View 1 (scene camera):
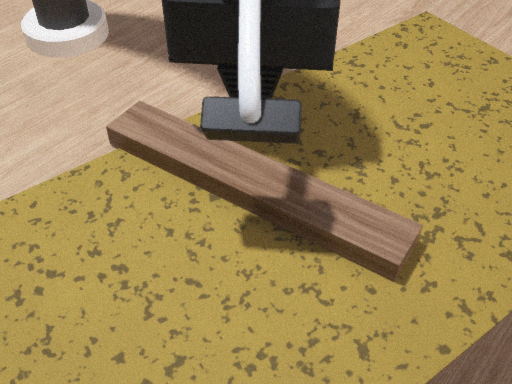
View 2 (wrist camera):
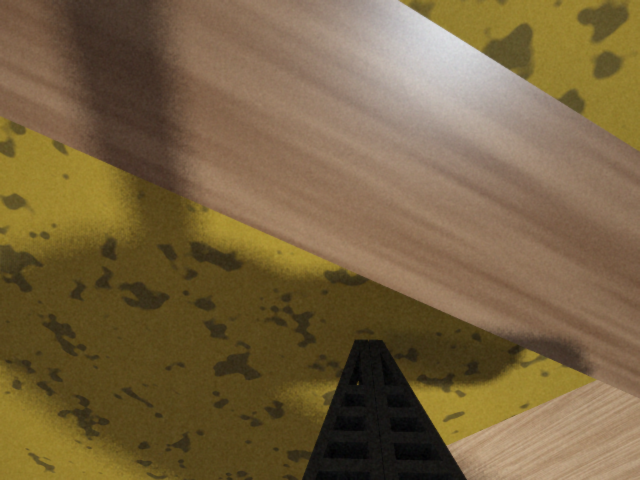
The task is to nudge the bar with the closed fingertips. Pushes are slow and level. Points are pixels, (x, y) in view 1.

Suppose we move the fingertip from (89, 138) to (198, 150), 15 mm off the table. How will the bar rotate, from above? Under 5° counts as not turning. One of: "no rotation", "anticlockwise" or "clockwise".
clockwise
